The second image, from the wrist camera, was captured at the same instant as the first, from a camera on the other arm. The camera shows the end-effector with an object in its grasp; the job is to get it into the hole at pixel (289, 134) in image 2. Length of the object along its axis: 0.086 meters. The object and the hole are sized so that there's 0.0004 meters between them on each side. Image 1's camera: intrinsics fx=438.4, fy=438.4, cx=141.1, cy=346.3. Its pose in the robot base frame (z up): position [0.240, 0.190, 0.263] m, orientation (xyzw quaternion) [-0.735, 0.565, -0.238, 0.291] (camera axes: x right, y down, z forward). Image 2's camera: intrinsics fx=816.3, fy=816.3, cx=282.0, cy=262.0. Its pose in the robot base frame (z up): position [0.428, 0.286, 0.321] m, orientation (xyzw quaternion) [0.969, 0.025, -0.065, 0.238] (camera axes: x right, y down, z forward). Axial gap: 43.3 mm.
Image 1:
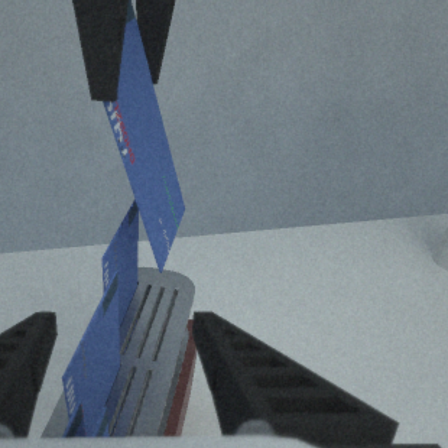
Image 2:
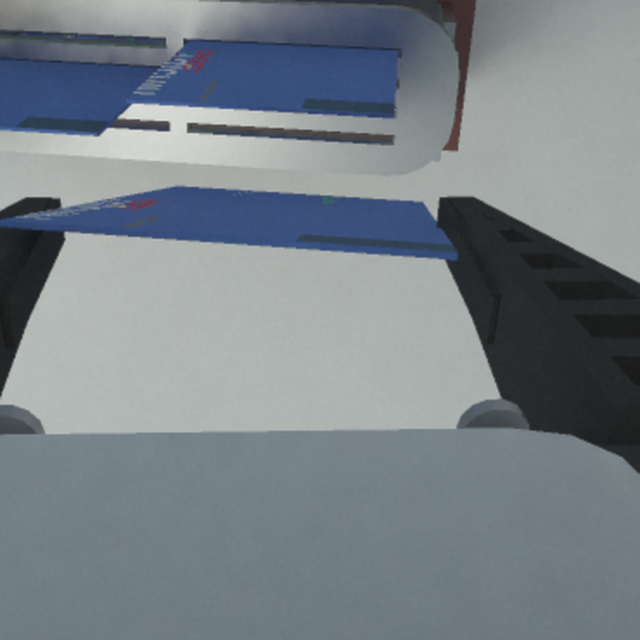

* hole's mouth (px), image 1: (166, 321)
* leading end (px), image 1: (173, 238)
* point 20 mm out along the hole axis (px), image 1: (168, 290)
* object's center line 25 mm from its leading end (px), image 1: (158, 184)
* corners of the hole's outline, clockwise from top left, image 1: (174, 289), (178, 289), (155, 359), (152, 358)
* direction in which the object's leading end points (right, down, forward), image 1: [0.30, 0.72, 0.62]
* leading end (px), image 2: (298, 195)
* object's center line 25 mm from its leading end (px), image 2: (284, 203)
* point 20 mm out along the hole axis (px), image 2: (278, 160)
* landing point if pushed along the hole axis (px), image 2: (317, 132)
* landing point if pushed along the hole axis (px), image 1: (167, 311)
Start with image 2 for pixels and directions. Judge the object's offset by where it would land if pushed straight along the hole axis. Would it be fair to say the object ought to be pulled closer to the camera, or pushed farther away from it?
pushed
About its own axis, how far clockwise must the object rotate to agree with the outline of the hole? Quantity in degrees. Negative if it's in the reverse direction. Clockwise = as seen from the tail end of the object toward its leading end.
0
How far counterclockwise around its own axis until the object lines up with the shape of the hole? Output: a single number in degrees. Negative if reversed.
0
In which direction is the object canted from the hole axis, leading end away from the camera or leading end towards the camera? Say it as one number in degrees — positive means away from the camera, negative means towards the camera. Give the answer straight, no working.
+19
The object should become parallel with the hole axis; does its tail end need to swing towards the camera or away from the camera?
away
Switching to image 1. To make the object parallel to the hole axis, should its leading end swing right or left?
left
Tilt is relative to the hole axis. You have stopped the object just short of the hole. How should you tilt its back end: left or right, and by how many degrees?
Right, 19°
